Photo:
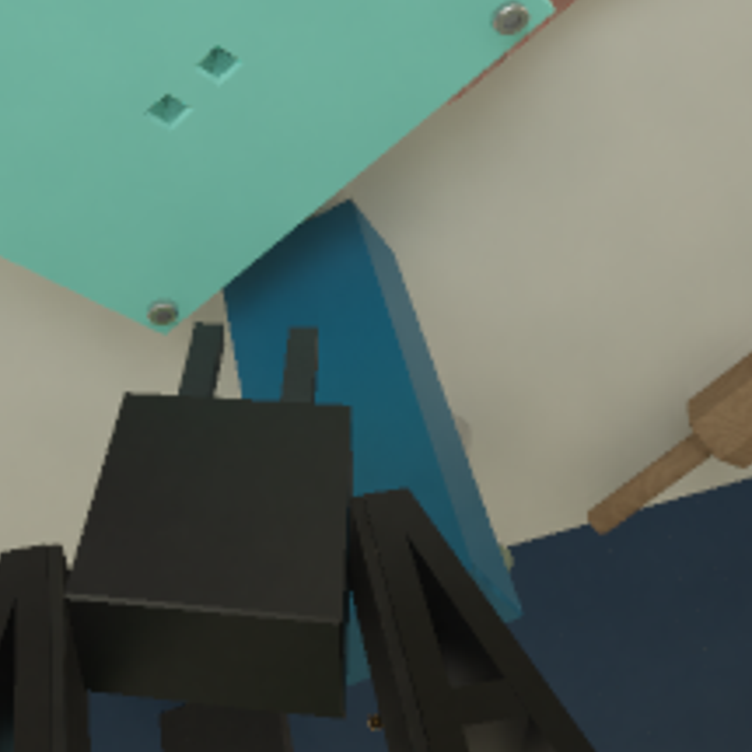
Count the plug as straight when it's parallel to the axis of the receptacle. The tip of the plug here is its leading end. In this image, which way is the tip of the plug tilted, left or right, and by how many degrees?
Right, 14 degrees

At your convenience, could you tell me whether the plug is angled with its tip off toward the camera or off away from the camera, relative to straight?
Away

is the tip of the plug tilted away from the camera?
yes

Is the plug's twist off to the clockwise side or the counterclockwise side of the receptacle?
clockwise

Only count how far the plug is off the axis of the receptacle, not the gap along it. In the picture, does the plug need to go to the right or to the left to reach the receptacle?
It needs to go to the left.

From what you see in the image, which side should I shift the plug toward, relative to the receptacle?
The left

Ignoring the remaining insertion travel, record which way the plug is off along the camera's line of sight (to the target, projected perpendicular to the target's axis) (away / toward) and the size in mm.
Away, 2.0 mm

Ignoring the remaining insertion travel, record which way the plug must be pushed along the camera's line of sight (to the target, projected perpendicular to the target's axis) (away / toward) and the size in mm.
Toward, 2.0 mm

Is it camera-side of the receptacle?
No.
